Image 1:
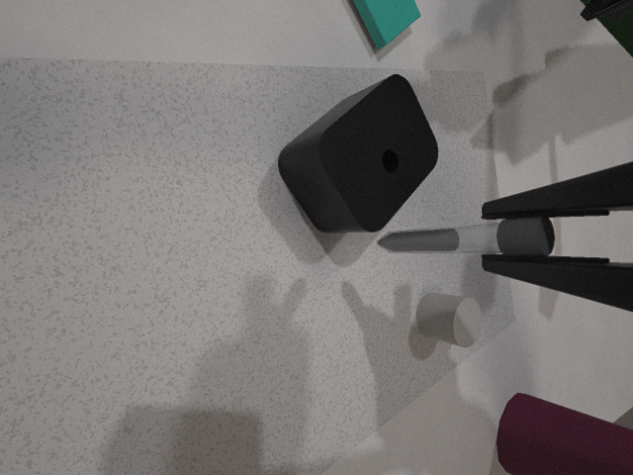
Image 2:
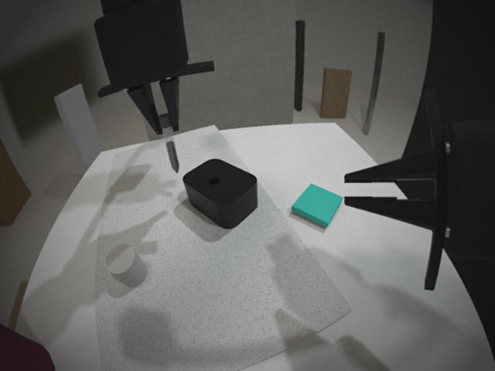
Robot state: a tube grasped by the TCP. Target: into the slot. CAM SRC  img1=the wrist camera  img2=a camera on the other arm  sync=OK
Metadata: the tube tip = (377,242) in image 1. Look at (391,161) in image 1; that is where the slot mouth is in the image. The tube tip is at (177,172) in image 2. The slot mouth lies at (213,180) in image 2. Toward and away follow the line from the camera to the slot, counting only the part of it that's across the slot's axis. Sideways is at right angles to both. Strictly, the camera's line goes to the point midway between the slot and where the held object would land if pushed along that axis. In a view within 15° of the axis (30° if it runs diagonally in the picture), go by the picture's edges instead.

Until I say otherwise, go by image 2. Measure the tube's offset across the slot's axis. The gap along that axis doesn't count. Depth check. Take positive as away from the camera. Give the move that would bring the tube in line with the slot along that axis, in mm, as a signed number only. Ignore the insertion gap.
-22
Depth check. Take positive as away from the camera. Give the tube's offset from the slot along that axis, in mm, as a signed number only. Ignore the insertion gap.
+22
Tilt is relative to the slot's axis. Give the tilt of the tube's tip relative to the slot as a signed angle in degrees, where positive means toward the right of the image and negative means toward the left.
-3°
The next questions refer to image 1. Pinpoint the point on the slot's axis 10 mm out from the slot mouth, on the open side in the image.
(408,157)
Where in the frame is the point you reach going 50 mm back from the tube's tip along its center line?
(492,238)
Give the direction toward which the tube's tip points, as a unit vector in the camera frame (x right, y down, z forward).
[-0.57, 0.05, 0.82]
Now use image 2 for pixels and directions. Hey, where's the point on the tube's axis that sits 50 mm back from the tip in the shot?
(167,129)
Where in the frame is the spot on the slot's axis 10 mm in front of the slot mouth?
(212,172)
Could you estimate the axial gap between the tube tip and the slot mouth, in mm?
6 mm
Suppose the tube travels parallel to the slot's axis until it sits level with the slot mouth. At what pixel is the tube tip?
(178,177)
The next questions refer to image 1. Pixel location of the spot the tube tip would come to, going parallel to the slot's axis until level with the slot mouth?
(367,242)
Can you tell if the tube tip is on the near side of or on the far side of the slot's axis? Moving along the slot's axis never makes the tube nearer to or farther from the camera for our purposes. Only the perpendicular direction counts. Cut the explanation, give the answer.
Near side
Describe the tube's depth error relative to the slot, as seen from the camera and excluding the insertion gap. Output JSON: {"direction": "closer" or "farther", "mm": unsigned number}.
{"direction": "closer", "mm": 20}
